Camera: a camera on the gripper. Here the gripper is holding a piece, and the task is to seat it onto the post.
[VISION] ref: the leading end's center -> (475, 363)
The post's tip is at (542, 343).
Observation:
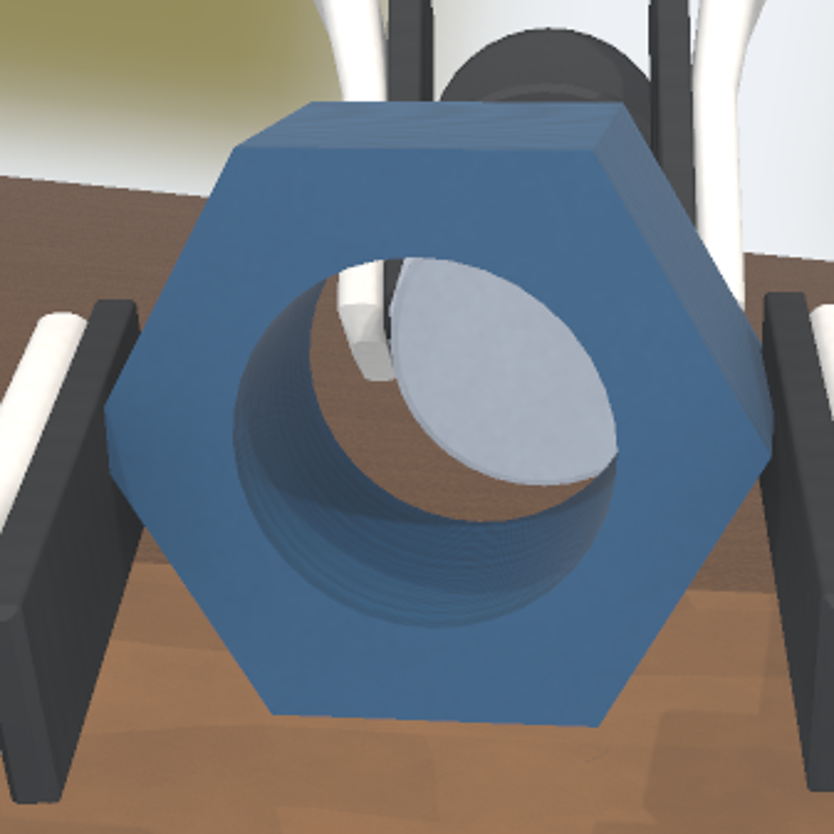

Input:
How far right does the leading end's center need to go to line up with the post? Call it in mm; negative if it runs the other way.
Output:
4

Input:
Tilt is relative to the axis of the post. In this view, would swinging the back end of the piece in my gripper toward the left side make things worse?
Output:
Yes

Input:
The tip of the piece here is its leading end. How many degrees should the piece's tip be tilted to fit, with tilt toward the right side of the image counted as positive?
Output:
-7°

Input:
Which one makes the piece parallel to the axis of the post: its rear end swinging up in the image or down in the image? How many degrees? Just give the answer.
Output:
0°

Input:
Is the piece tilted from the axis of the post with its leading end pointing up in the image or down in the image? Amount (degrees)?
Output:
0°

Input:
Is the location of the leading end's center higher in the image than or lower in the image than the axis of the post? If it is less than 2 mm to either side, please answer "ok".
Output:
ok
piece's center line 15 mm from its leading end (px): (430, 437)
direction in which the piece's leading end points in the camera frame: [0.10, -0.31, 0.94]

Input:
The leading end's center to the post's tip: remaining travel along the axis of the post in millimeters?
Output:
Unclear when looking along the axis: probably 0 to 11 mm. A look from the side would help.
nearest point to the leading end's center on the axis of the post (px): (541, 355)
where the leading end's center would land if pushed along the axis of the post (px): (477, 351)
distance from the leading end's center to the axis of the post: 4 mm
